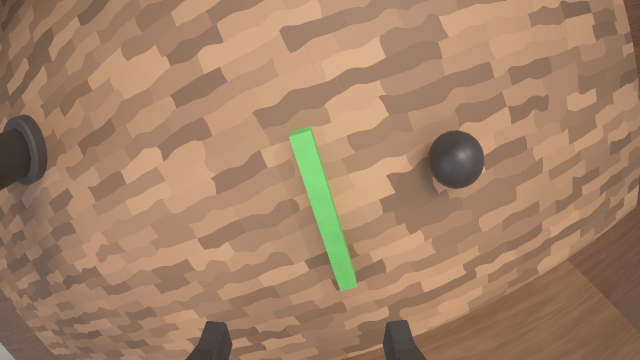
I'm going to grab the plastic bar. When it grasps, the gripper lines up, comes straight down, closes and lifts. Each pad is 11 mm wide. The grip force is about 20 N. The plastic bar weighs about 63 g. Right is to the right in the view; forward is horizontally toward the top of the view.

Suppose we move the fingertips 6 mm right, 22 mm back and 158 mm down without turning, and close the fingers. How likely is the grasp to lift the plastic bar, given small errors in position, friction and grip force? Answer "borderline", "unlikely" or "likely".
unlikely
